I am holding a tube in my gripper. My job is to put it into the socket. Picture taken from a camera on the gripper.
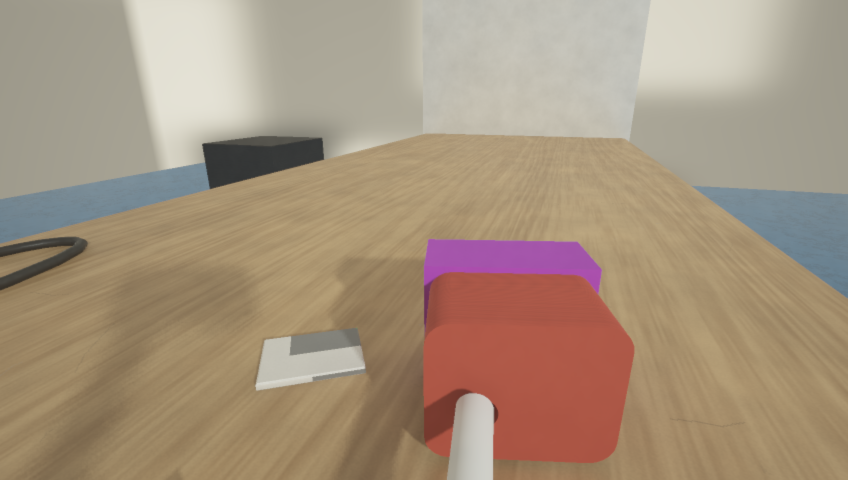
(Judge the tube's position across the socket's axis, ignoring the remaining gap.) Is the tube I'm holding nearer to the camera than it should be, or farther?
It's nearer than it should be.
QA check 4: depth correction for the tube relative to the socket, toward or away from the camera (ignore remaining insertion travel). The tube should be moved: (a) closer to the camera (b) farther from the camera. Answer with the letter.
b
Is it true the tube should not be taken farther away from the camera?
No
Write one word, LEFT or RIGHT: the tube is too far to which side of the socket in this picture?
LEFT
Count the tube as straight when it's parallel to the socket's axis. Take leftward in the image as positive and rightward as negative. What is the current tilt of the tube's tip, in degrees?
-6.0°
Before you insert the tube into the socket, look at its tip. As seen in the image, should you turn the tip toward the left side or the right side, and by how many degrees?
The left side, 6.0 degrees
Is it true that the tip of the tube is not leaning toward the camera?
No
